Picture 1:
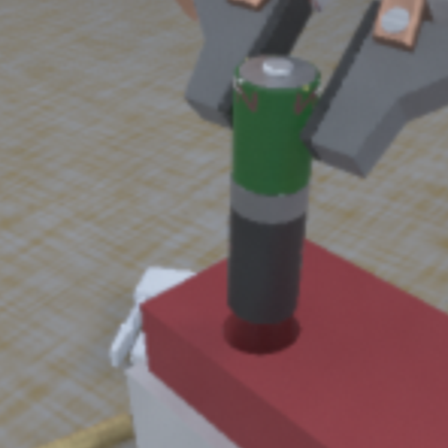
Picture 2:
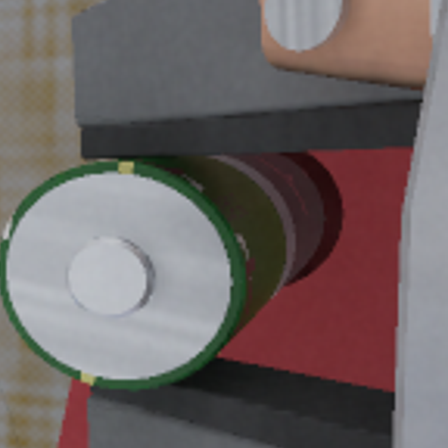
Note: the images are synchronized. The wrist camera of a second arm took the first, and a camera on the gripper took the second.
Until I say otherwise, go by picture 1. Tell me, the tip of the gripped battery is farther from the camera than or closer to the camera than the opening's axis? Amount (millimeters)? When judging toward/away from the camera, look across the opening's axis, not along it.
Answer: 0.4 mm closer
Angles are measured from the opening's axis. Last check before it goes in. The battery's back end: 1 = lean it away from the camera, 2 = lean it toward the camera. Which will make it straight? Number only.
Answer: 1
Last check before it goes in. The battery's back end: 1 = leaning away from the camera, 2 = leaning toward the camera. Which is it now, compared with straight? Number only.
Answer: 2
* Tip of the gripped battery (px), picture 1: (262, 301)
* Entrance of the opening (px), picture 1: (260, 328)
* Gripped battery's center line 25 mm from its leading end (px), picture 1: (269, 197)
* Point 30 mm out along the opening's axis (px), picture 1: (255, 202)
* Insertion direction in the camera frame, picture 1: [0.08, 0.86, 0.51]
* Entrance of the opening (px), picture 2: (248, 213)
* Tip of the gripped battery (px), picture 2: (237, 217)
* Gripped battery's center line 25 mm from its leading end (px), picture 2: (188, 240)
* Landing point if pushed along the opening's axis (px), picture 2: (248, 219)
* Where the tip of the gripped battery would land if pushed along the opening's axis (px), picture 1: (263, 330)
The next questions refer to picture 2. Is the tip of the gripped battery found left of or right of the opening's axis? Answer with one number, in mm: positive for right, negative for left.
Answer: -0.1
